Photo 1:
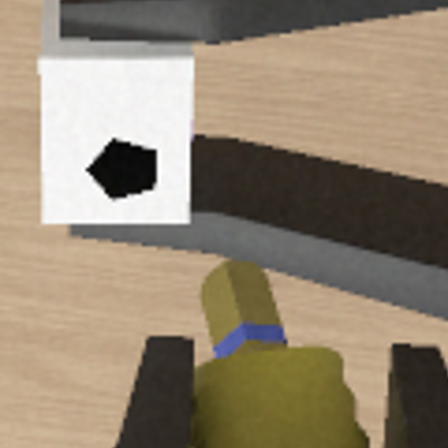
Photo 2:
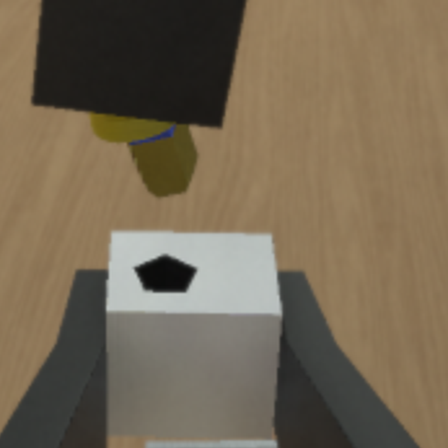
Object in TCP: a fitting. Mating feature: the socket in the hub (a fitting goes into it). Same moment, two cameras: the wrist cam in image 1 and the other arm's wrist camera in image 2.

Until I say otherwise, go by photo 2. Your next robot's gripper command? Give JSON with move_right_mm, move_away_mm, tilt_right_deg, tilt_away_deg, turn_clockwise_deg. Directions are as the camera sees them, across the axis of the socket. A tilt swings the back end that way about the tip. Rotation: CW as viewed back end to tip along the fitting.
{"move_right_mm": -0.6, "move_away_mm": 12.2, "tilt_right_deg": 16, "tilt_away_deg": 10, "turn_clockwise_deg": 0}

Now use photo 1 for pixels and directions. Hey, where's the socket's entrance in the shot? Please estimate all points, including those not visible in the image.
(124, 169)

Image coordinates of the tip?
(231, 274)

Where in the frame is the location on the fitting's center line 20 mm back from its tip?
(270, 414)

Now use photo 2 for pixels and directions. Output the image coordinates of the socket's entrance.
(165, 274)

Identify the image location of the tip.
(171, 181)

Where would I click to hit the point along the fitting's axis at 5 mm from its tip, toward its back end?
(161, 153)

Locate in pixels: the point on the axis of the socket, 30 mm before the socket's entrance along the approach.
(168, 96)

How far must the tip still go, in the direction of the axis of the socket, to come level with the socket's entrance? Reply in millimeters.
24.3 mm

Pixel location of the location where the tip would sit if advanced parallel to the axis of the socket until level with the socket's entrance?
(168, 329)

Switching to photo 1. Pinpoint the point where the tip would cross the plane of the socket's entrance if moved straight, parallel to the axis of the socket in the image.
(218, 166)
